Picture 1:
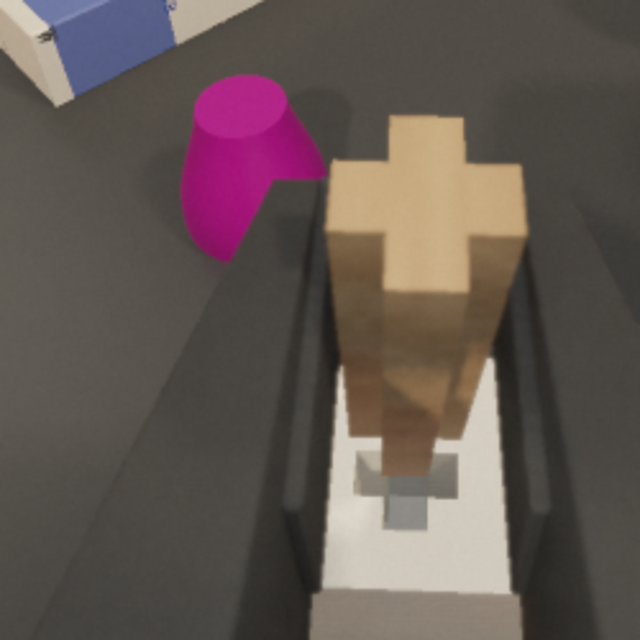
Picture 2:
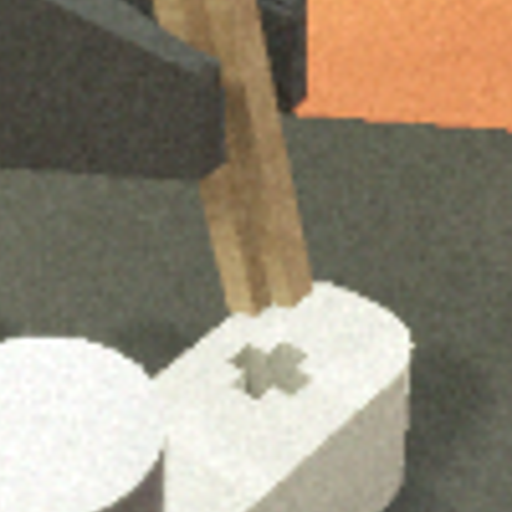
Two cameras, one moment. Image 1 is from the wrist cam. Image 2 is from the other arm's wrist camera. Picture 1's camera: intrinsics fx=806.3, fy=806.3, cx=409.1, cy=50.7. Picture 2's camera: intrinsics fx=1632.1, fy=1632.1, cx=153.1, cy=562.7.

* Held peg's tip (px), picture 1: x=405, y=414
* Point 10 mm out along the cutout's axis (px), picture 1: x=406, y=433
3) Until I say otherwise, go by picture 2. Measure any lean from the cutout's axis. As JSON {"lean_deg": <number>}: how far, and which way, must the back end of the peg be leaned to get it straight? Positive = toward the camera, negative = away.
{"lean_deg": 6}
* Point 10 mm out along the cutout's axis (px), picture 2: x=268, y=314
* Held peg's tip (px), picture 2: x=269, y=290
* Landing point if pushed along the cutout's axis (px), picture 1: x=405, y=473
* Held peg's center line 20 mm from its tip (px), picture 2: x=239, y=158
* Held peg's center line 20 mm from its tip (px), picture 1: x=412, y=348
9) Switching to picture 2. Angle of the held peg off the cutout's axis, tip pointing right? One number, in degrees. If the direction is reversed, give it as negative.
10
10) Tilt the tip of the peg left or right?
Left
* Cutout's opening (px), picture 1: x=406, y=474
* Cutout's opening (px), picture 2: x=269, y=369
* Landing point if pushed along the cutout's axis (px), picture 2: x=270, y=369
